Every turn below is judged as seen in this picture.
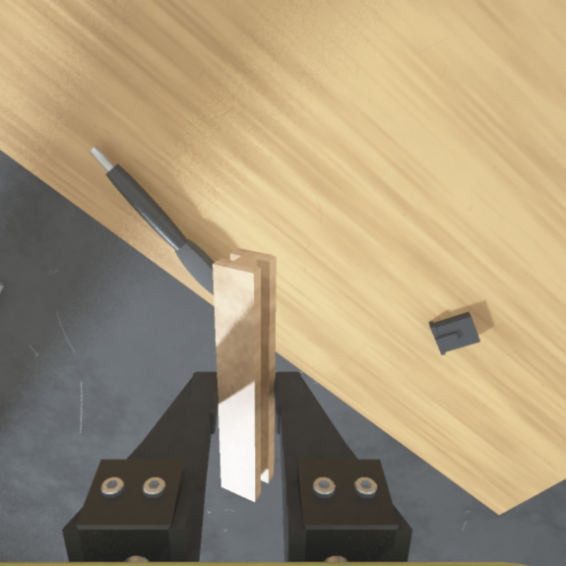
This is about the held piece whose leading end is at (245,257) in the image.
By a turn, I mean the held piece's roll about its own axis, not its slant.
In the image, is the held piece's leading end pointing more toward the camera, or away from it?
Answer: Toward
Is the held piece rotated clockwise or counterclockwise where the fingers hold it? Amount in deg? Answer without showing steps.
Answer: 29 degrees clockwise
